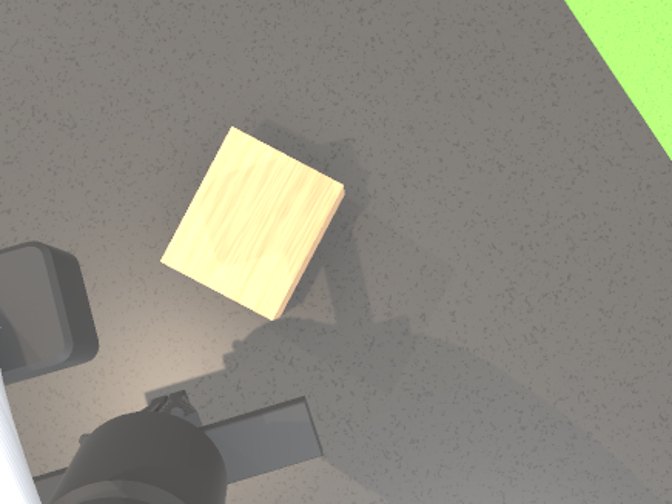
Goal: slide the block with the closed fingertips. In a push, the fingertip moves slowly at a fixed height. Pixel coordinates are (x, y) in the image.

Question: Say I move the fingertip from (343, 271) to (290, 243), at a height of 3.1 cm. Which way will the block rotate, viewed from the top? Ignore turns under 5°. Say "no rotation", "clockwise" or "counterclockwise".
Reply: no rotation
